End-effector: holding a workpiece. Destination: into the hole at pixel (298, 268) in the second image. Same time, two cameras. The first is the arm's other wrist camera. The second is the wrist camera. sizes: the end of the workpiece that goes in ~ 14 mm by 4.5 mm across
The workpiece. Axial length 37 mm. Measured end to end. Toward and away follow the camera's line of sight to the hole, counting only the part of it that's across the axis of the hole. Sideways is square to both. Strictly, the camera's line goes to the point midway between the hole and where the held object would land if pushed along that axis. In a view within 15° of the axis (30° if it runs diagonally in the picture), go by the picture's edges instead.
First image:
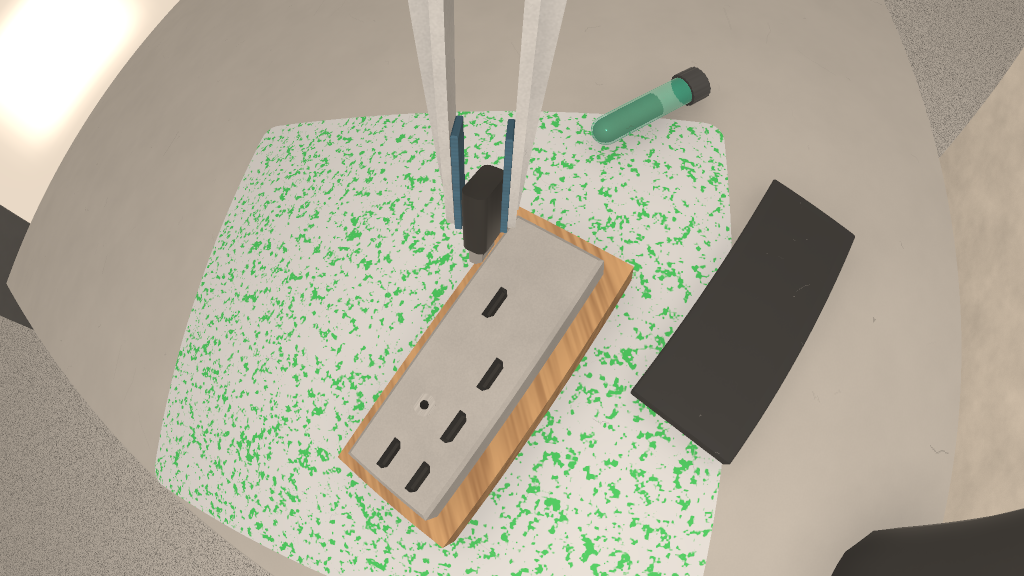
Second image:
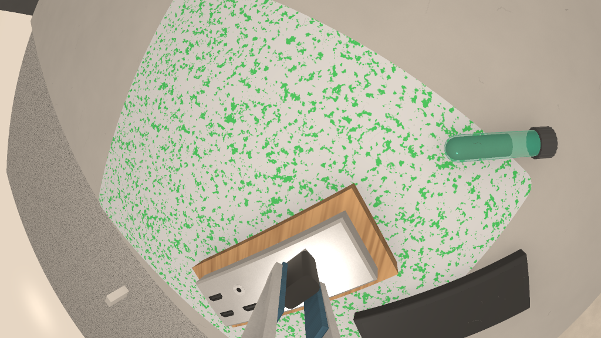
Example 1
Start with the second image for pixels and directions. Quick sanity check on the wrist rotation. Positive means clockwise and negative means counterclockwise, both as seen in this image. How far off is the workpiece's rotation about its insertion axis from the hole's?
-9°
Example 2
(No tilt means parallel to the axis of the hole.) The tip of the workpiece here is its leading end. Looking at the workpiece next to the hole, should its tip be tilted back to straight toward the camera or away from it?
Its tip should be tilted back toward the camera.
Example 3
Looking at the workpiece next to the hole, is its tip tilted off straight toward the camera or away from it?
Its tip is tilted off away from the camera.
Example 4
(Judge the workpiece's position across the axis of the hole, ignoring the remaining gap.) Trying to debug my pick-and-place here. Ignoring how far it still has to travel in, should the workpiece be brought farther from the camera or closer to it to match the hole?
Farther
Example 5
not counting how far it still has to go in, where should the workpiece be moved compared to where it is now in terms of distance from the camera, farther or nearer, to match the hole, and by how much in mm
farther, 16 mm
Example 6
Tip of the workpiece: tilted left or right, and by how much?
Left by 12°
